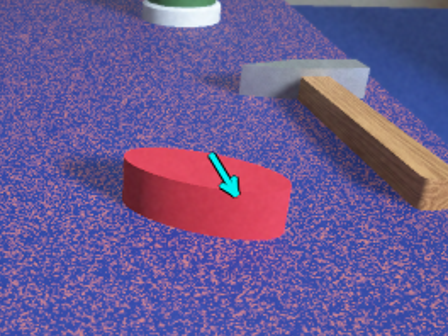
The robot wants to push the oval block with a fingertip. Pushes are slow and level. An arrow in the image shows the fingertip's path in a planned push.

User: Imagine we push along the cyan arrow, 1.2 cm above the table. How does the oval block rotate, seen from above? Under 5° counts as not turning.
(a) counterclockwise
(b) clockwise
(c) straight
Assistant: b
